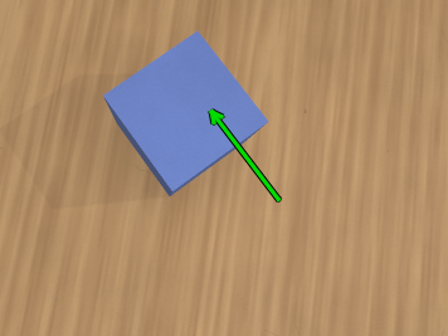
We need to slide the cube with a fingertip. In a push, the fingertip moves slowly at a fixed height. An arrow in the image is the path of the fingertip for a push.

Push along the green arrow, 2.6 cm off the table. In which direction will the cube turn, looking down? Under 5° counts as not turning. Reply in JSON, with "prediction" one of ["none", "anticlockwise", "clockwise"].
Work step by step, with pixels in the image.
The push goes from (278, 199) to (211, 111).
In the image, it goes mostly up.
The center of mass is at (182, 122).
The push's line passes right of the center of mass.
Pushing up, right of the center of mass, turns it counterclockwise.
Answer: {"prediction": "anticlockwise"}
